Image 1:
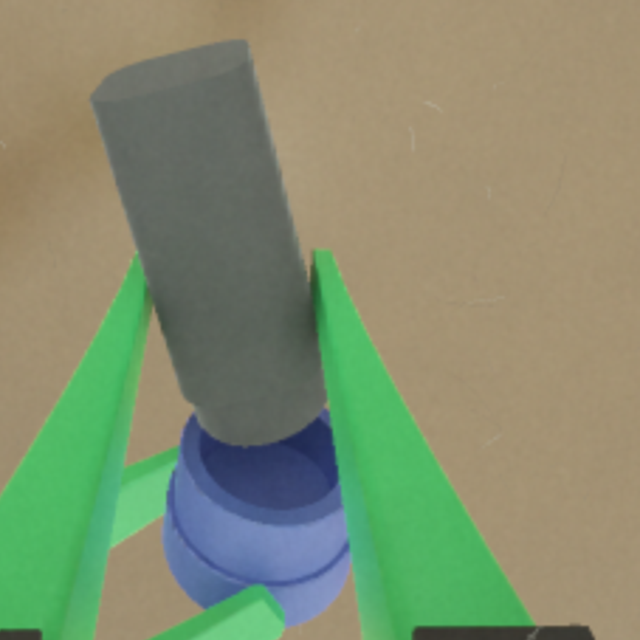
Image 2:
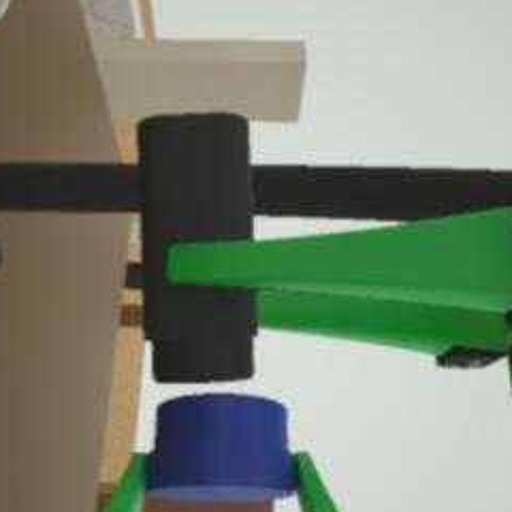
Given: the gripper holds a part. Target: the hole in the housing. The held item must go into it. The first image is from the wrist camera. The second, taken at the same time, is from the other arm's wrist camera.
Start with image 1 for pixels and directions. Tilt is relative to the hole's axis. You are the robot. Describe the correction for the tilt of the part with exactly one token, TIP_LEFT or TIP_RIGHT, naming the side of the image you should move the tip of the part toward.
TIP_LEFT
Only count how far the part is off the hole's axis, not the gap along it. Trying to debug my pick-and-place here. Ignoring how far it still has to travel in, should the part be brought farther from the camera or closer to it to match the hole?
Closer
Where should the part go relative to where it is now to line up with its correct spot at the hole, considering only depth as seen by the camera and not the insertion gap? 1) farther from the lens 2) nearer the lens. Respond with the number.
2
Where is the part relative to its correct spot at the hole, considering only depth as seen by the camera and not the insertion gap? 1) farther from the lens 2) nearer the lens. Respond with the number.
1
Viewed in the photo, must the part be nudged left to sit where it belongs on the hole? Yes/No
No
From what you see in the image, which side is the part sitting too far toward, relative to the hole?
The left
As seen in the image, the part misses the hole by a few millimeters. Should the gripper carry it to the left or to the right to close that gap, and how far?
To the right, 3.1 mm
